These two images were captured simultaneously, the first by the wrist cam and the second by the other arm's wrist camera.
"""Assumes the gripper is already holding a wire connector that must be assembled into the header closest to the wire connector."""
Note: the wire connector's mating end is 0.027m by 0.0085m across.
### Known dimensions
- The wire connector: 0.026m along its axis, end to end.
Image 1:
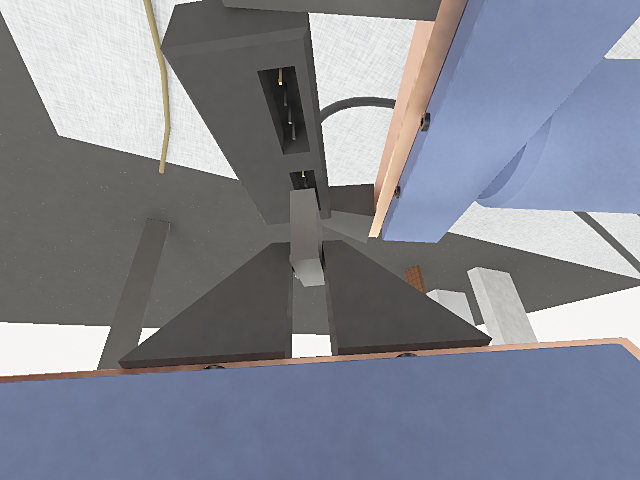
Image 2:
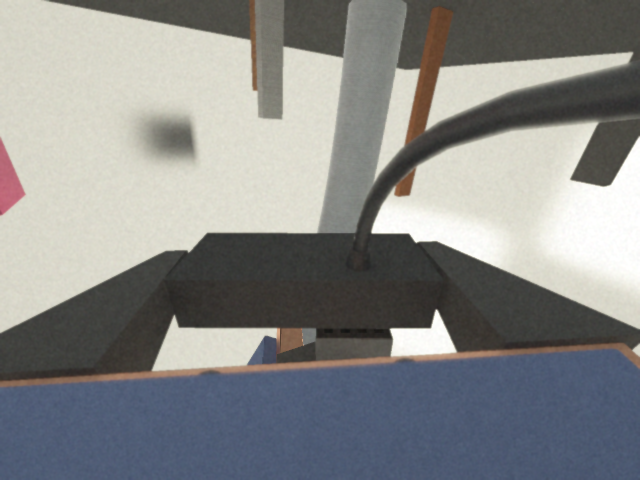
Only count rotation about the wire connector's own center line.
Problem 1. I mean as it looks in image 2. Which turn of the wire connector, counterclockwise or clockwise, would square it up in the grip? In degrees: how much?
Counterclockwise, 7.3 degrees
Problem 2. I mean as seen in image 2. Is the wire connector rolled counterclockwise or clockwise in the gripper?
Clockwise
